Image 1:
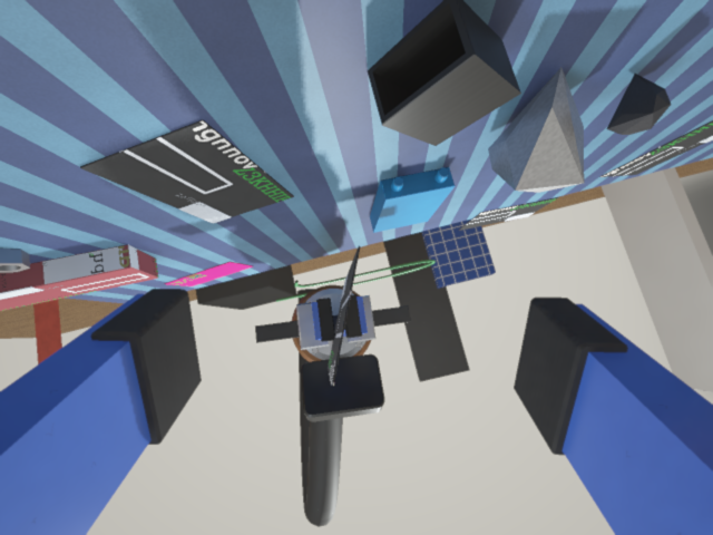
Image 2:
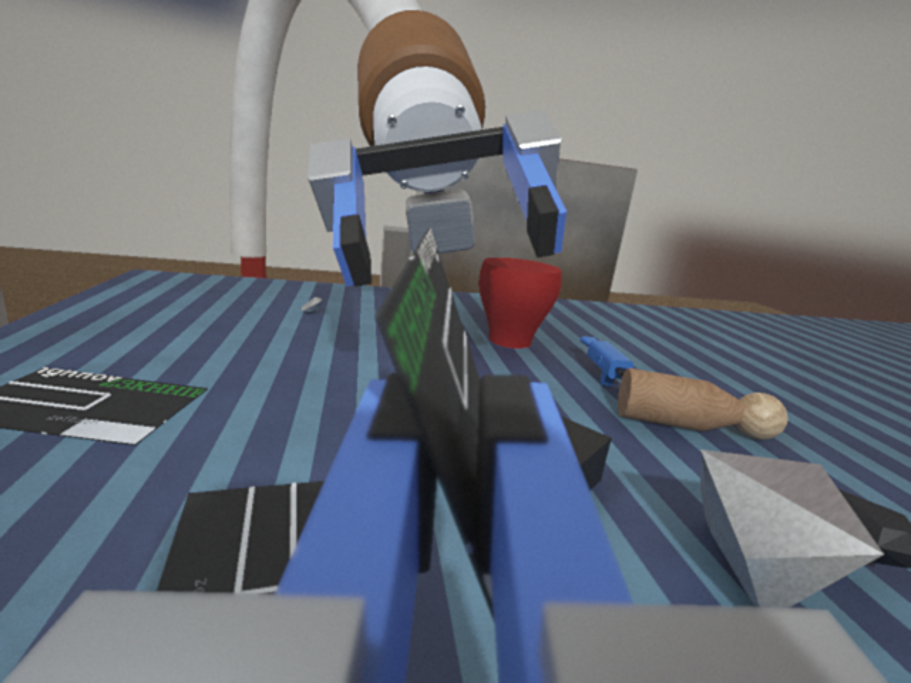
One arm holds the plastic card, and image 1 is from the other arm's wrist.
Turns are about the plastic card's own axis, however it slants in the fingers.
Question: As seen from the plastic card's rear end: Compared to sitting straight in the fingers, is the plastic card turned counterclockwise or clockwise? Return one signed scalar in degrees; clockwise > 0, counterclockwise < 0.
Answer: -19
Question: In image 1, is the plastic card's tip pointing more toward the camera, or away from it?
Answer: Toward
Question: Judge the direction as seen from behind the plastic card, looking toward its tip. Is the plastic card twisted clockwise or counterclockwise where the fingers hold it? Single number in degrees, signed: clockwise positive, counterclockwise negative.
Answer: -19
